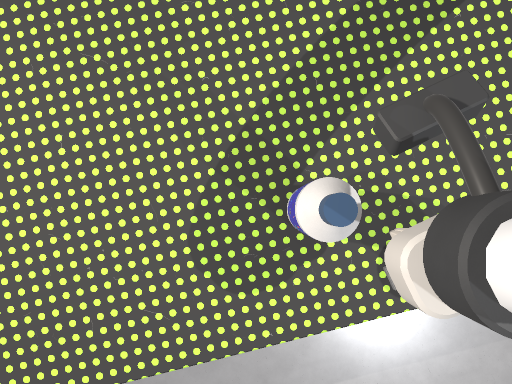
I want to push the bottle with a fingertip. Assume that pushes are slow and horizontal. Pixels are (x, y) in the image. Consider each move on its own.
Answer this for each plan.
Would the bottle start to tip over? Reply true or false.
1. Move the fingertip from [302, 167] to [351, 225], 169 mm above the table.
true
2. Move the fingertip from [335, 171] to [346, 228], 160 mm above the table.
true
